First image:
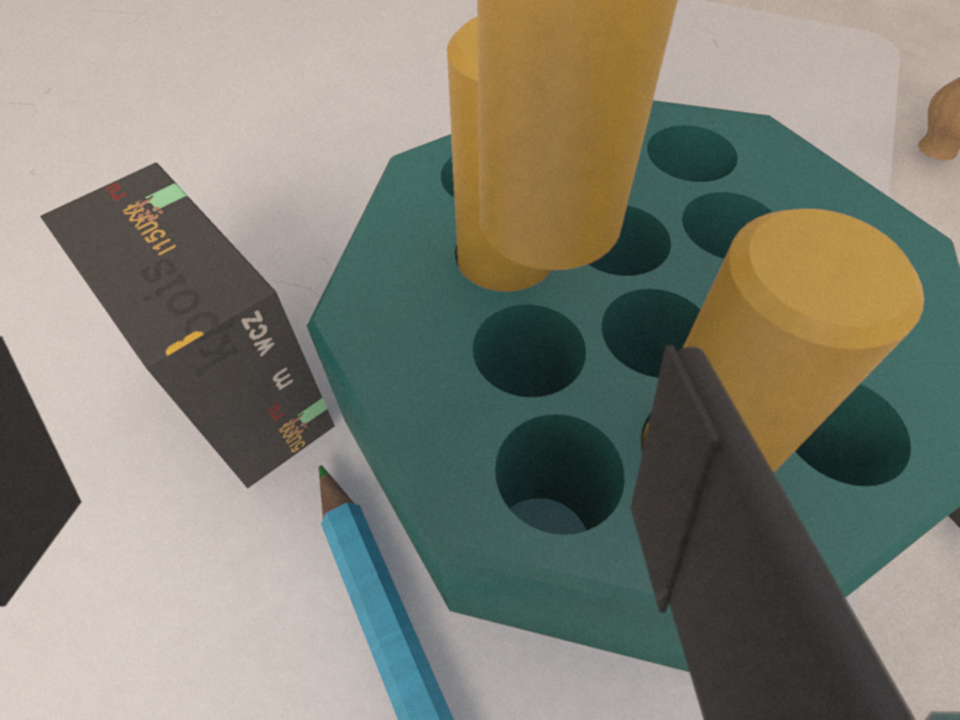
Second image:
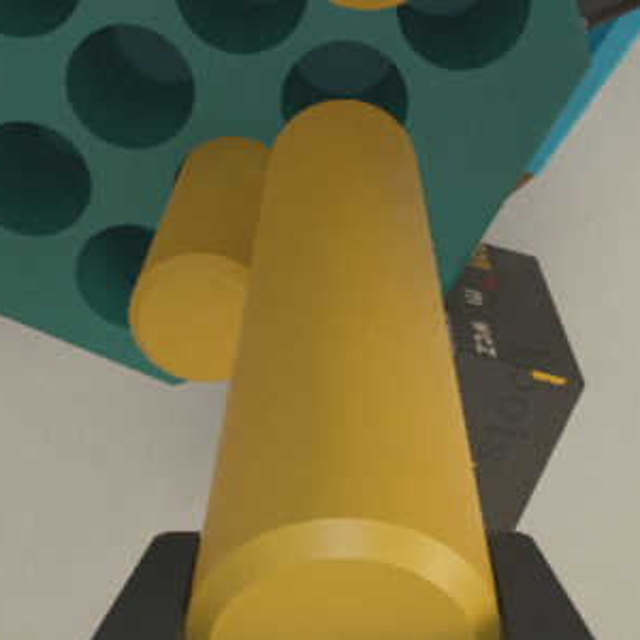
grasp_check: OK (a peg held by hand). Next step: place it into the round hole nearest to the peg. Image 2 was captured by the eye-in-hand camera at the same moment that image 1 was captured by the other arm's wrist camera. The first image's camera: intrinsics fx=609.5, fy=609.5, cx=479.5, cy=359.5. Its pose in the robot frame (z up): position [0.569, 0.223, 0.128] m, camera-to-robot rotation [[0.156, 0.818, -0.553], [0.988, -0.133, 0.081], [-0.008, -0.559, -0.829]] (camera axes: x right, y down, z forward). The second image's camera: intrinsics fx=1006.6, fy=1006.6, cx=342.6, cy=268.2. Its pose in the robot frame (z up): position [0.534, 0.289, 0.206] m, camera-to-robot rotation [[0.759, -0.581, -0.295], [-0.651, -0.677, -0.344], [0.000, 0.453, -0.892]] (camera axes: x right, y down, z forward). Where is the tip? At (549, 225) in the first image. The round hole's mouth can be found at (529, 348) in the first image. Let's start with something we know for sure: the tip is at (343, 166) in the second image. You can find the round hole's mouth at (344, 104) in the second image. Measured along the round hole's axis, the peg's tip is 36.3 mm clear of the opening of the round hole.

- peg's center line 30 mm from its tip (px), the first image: (569, 49)
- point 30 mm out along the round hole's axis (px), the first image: (539, 250)
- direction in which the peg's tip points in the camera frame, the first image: [0.01, 0.56, 0.83]
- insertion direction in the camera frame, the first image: [0.01, 0.56, 0.83]
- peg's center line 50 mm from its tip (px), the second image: (343, 325)
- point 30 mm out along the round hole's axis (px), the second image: (344, 159)
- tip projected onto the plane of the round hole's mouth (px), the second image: (343, 97)
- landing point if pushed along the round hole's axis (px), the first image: (534, 350)

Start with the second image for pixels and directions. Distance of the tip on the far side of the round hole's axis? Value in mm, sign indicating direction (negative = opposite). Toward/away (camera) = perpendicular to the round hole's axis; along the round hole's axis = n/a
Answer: -1.2

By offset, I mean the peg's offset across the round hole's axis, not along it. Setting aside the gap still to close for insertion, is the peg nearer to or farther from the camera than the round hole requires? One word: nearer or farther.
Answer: nearer
